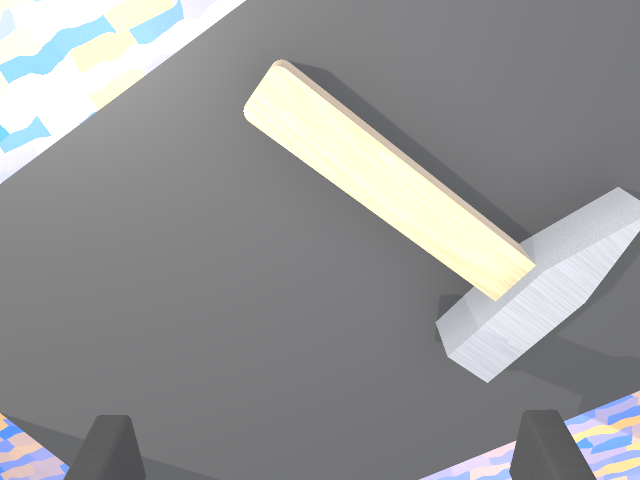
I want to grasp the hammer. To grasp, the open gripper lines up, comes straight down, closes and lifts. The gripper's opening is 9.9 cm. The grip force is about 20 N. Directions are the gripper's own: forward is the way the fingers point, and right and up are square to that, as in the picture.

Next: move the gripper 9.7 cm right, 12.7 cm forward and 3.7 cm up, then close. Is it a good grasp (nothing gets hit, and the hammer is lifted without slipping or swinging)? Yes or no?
No
